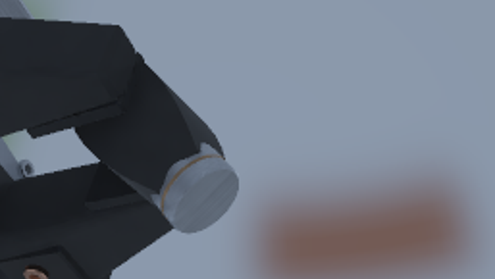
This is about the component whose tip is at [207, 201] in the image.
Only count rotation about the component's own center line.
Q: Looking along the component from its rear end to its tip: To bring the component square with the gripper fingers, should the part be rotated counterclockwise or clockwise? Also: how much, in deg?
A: 12° counterclockwise

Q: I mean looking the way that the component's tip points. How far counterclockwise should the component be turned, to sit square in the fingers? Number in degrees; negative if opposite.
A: +12
